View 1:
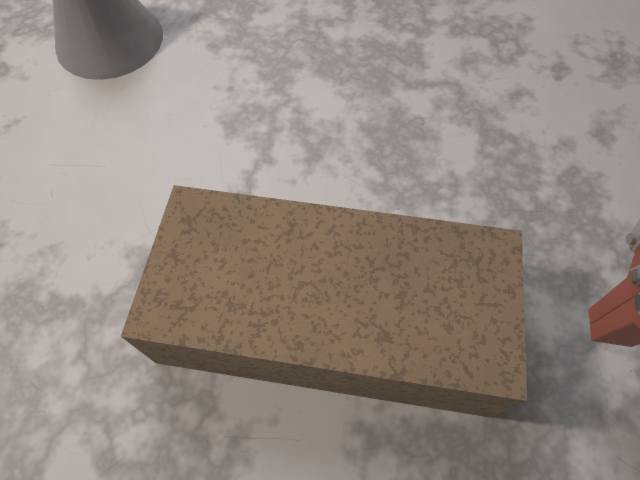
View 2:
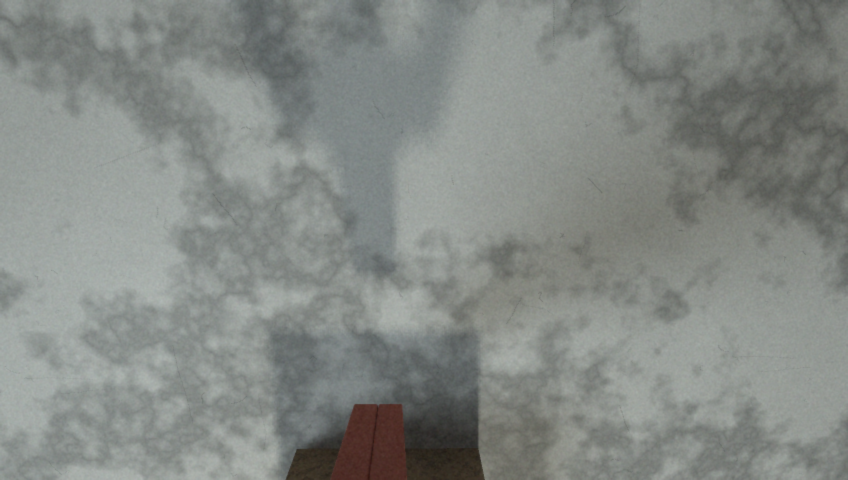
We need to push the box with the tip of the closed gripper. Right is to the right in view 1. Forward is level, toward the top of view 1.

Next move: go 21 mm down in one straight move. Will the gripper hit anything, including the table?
No.
